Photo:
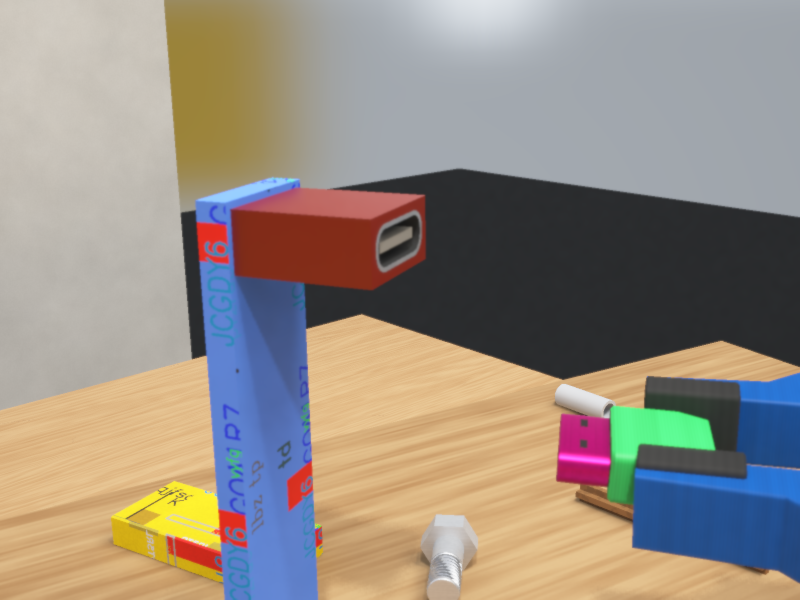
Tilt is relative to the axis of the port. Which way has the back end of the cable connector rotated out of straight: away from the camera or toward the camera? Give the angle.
Away from the camera, 13.9°

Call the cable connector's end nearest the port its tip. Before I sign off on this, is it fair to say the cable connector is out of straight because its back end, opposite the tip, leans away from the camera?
Yes

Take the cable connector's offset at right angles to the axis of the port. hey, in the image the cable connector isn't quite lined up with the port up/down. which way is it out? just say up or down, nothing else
down

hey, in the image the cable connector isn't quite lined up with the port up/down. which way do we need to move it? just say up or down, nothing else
up

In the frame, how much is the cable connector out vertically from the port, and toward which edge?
38.7 mm, toward the bottom edge

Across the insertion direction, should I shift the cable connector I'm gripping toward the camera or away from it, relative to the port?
I should shift it toward the camera.

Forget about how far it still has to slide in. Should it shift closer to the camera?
Yes

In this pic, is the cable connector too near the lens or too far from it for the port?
Too far
